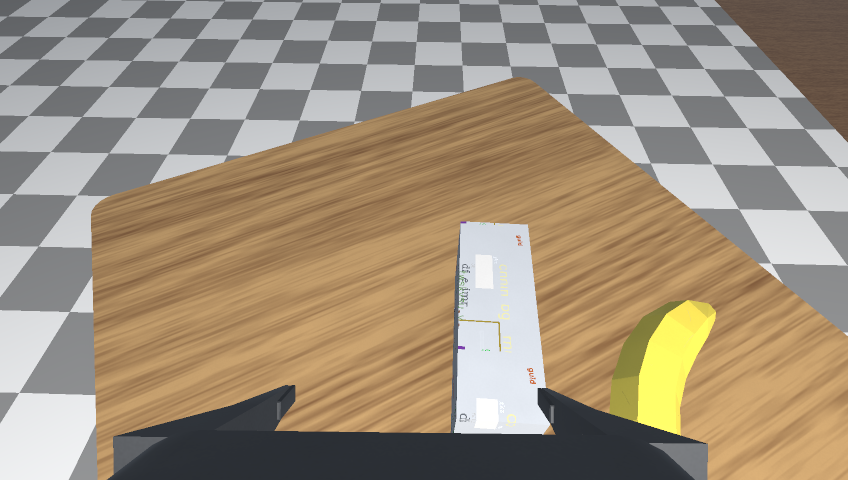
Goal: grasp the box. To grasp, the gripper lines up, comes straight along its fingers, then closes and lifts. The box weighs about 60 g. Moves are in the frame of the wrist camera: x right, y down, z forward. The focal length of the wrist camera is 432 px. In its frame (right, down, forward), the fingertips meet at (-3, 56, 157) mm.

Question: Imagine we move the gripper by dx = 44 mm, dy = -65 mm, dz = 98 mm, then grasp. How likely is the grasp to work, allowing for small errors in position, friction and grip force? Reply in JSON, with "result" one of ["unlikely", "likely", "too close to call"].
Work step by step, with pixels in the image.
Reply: Open fingertips: (418, 225) and (567, 226)
Their height above the table: 50 mm
Way in: clear.
The fingers overlap it by 12 mm from their tips.
Width at the pads: 38 mm
Once gripped, the pads press on it head-on.
Weight: about 60 g
Center of mass: (490, 333)
The pads can hold that.
Answer: {"result": "likely"}
